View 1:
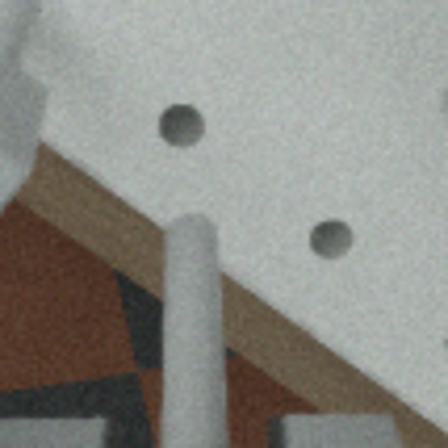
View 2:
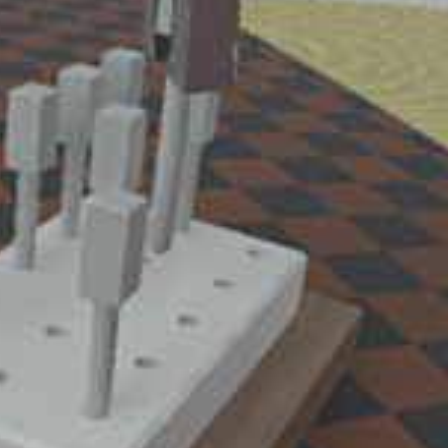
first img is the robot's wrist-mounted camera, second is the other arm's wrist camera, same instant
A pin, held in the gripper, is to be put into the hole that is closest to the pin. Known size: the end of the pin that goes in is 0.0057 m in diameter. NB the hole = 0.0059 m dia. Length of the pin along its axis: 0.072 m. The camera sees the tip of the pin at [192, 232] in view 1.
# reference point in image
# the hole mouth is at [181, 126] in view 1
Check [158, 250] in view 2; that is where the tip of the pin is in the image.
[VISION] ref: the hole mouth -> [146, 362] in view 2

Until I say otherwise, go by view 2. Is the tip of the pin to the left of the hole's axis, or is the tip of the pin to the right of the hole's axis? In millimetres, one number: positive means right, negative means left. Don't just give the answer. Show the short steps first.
Tip at [158, 250], hole at [146, 362]
Gap along the axis ≈ 29.4 mm
Pushed straight in, it lands at [145, 359]
Its miss has a component of 1.6 px left
Scale that way ≈ 4.17 px/mm
Offset = 1.6 / 4.17 = 0.4 mm
Answer: -0.4
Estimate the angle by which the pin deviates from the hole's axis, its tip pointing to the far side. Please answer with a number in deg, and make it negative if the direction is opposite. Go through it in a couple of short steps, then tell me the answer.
If it were straight, the pin would be seen about 64° from end-on
It's seen about 65° from end-on
Its back end leans 65 - 64 = 1° to the far side, so its tip points to the near side
Answer: -1
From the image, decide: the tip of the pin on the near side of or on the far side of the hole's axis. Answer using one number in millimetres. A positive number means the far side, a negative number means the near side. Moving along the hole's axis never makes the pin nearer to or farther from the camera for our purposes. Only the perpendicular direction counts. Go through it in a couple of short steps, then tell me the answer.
View 2: tip at [158, 250], hole at [146, 362]
View 1: tip at [192, 232], hole at [181, 126]
Let g be the gap along the axis, d the offset away from view 2's camera, and s the offset to the right in view 2
s ≈ -0.4 mm
In view 2 it looks 25.6 mm out along the axis: 0.85 g + 0.53 d = 25.6
In view 1 it looks 1.4 mm across the axis (right is positive): 0.97 d - 0.25 s = 1.4
Solving: g = 29.3 mm, d = 1.3 mm
Answer: 1.3
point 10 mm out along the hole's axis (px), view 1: [180, 158]
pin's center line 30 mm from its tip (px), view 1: [193, 379]
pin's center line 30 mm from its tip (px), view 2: [174, 126]
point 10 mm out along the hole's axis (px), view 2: [150, 327]
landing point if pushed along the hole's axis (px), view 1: [193, 126]
